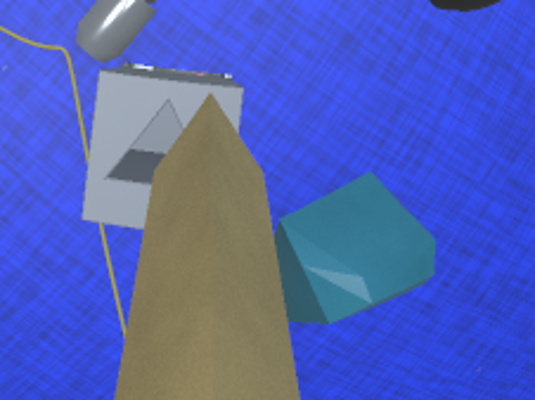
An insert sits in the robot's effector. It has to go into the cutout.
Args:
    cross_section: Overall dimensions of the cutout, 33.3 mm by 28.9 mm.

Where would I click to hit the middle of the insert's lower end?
x=209, y=146
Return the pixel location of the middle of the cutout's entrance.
x=161, y=157
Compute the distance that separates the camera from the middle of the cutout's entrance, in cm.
18.6 cm
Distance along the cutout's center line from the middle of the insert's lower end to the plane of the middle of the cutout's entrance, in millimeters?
Can't tell exactly from nearly end-on: roughly 0 to 20 mm. A side view would settle it.
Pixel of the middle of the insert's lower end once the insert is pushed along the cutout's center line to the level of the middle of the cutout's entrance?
x=208, y=139
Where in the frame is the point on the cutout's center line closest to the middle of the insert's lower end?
x=159, y=165
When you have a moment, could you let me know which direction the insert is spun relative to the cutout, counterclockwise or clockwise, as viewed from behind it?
Counterclockwise
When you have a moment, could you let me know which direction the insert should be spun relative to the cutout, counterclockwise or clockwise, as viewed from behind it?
Clockwise
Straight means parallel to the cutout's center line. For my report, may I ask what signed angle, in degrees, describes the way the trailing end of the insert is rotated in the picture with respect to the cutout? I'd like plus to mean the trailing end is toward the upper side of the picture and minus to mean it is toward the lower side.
-21°
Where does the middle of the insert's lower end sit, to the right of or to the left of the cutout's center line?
right
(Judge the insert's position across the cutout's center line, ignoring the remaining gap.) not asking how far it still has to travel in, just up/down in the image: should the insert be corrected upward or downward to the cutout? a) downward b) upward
a
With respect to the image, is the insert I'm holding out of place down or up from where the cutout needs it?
up
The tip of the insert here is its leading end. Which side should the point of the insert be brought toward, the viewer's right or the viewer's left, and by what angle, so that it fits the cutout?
The viewer's left, 2°
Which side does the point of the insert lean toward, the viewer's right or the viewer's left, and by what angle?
The viewer's right, 2°
